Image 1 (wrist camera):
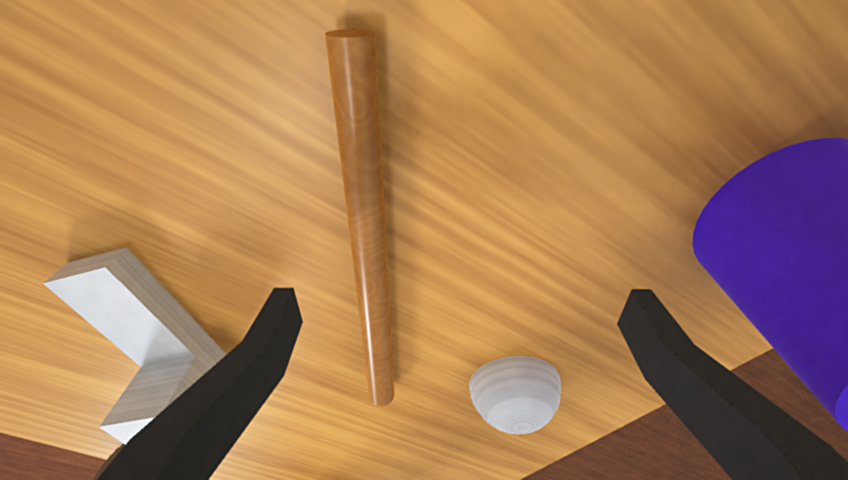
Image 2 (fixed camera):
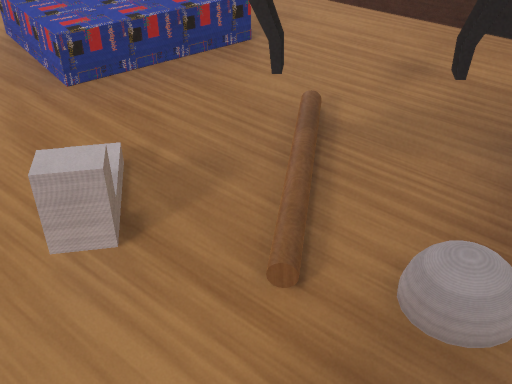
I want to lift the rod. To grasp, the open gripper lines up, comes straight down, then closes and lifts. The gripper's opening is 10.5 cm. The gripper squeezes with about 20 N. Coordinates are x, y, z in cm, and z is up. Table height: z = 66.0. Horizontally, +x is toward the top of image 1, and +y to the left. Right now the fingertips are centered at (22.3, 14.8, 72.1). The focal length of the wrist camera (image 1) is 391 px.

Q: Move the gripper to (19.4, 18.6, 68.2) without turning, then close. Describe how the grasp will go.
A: The fingers miss it, and close on air.

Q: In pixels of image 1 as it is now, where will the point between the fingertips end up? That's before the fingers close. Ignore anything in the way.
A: (367, 286)

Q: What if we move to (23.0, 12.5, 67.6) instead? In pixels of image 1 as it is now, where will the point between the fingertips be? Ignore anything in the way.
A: (511, 213)

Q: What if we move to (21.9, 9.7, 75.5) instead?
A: (664, 416)

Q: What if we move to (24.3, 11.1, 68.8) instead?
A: (559, 202)

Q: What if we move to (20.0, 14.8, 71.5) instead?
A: (455, 338)

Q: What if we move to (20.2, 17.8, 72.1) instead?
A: (372, 347)

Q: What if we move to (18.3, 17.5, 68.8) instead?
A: (392, 315)
